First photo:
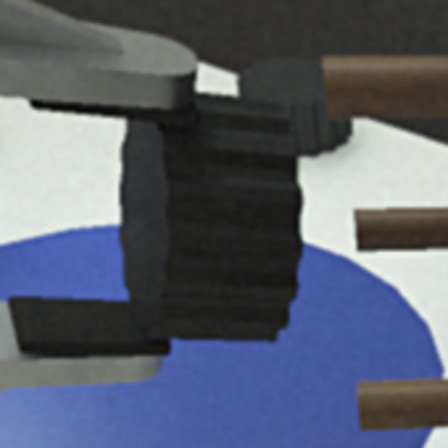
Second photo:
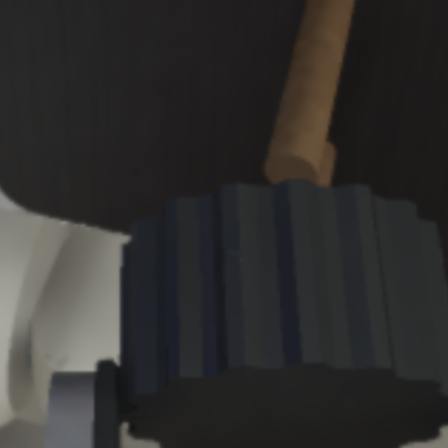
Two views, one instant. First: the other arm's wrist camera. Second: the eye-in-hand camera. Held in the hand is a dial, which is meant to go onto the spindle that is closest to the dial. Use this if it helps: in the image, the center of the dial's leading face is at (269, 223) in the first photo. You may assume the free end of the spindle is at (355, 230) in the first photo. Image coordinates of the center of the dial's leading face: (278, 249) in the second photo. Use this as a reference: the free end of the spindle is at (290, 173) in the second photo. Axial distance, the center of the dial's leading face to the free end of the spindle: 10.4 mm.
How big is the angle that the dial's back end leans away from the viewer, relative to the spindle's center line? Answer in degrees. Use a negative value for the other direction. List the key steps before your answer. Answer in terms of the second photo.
If it were straight, the dial would be seen about 52° from end-on
It's seen about 67° from end-on
Its back end leans 67 - 52 = 15° away from the viewer, so its leading end points toward the viewer
Answer: 15
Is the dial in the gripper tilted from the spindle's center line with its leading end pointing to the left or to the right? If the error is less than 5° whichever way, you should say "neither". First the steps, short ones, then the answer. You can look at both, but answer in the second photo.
Leading end at (278, 249)
10 mm back along its center line: (286, 357)
If it were straight, that would be at (258, 340)
The difference has a component of 31.7 px to the right
At about 11.62 px/mm, that's 31.7 / 11.62 = 2.7 mm
Its back end leans asin(2.7 / 10) = 16° that way, so its leading end points to the left
Answer: Left
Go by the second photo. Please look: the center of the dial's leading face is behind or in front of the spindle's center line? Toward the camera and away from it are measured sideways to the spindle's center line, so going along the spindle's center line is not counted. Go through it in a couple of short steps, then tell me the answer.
The second photo: leading end at (278, 249), spindle at (290, 173)
The first photo: leading end at (269, 223), spindle at (355, 230)
Let g be the gap along the axis, d the offset away from the second photo's camera, and s the offset to the right in the second photo
s ≈ 0.5 mm
In the second photo it looks 7.0 mm out along the axis: 0.75 g + 0.66 d = 7.0
In the first photo it looks 10.4 mm out along the axis: 1.0 g + 0.03 d + 0.02 s = 10.4
Solving: g = 10.4 mm, d = -1.2 mm
Answer: In front
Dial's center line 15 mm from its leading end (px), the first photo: (143, 214)
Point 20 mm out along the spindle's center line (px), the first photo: (189, 234)
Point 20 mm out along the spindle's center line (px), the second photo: (251, 342)
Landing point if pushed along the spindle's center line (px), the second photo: (297, 166)
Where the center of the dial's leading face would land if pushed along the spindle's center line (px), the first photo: (354, 221)
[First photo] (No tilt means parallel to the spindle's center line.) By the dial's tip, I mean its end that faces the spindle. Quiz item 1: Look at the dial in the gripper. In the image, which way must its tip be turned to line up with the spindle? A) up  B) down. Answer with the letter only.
A
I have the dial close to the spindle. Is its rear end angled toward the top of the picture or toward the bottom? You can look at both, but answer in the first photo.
Top
